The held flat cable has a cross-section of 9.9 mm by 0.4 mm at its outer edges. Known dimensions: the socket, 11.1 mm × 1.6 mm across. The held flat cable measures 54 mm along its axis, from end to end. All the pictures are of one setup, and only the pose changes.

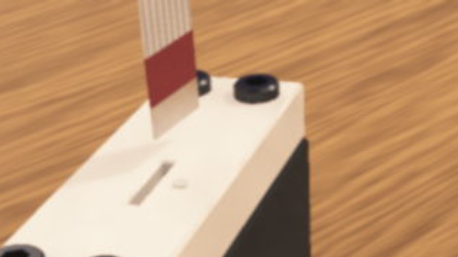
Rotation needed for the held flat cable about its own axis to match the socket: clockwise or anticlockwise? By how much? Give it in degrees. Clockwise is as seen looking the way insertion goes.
Anticlockwise, 11 degrees
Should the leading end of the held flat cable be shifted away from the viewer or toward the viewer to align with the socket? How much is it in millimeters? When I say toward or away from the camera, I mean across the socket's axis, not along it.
Toward, 8 mm
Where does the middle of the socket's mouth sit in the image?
[150, 181]

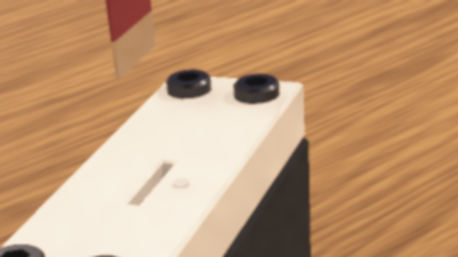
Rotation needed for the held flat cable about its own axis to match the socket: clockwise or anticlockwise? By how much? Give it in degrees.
0 degrees
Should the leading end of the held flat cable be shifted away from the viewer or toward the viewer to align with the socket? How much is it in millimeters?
0 mm
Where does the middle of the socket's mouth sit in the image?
[150, 181]

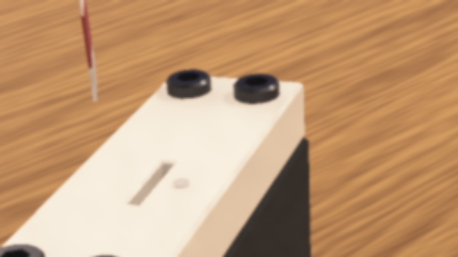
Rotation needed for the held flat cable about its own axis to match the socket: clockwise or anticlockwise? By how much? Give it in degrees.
Clockwise, 26 degrees
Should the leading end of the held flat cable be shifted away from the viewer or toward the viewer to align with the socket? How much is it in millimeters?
Toward, 10 mm
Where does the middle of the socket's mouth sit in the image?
[150, 181]

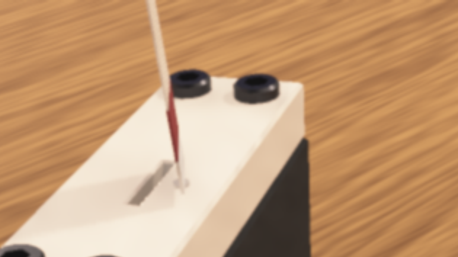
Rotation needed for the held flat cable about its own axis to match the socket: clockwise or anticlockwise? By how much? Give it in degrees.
Clockwise, 22 degrees
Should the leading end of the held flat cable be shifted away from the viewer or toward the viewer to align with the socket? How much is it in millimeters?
Away, 2 mm
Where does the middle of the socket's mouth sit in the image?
[150, 181]

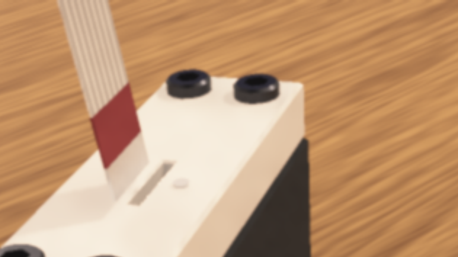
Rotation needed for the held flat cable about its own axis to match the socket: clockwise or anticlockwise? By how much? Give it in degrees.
Clockwise, 1 degree
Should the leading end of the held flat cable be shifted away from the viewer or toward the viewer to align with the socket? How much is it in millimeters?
Away, 3 mm
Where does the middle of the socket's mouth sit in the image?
[150, 181]

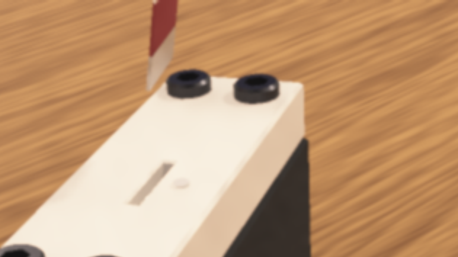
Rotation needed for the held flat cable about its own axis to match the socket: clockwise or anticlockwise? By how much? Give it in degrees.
Clockwise, 7 degrees
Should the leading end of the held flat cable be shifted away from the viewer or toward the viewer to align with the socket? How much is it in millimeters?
Toward, 5 mm
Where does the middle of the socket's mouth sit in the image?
[150, 181]

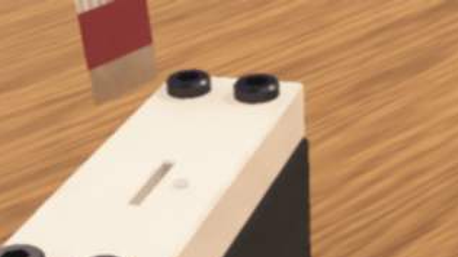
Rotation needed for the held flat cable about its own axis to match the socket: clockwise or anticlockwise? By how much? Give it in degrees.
Anticlockwise, 20 degrees
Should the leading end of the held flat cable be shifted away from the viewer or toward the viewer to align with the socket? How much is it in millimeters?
Toward, 1 mm
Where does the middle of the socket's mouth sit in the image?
[150, 181]
